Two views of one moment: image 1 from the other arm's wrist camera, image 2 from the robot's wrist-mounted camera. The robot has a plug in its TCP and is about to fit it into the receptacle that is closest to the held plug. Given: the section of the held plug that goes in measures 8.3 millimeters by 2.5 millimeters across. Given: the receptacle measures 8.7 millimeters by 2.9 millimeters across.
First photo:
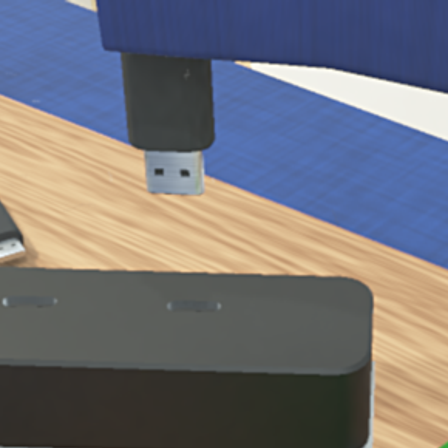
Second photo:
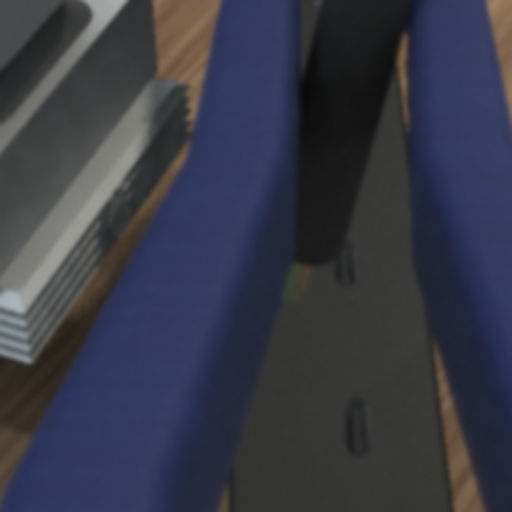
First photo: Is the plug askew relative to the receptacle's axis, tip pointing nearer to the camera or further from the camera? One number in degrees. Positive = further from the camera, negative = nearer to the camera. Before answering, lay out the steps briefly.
If it were straight, the plug would be seen about 59° from end-on
It's seen about 71° from end-on
Its upper end leans 71 - 59 = 12° further from the camera, so its tip points nearer to the camera
So: -12

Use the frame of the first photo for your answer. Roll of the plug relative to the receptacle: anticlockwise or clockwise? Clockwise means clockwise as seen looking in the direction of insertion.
Clockwise

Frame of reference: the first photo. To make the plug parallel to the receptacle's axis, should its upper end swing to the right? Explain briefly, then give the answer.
Tip at [175, 192]
10 mm back along its center line: [170, 122]
If it were straight, that would be at [168, 128]
The difference has a component of 3.4 px to the right
At about 7.42 px/mm, that's 3.4 / 7.42 = 0.5 mm
Its upper end leans asin(0.5 / 10) = 3° that way, so its tip points to the left
So: No

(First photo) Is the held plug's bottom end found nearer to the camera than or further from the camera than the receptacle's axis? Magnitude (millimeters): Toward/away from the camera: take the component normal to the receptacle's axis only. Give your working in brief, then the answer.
The first photo: tip at [175, 192], receptacle at [193, 306]
The second photo: tip at [292, 275], receptacle at [357, 426]
Let g be the gap along the axis, d the offset away from the first photo's camera, and s the offset to the right in the first photo
s ≈ -0.7 mm
In the first photo it looks 16.3 mm out along the axis: 0.8 g + 0.6 d = 16.3
In the second photo it looks -7.1 mm across the axis (right is positive): 0.96 d + 0.28 s = -7.1
Solving: g = 25.8 mm, d = -7.2 mm
So: Nearer, 7.2 mm
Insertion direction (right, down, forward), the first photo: [-0.01, 0.75, 0.66]
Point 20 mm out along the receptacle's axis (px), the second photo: [358, 305]
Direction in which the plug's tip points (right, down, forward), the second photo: [-0.21, 0.81, 0.54]
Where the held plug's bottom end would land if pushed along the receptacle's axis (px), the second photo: [296, 435]
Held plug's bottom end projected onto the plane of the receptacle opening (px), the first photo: [192, 333]

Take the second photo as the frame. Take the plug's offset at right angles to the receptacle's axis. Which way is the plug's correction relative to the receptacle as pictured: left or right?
Right
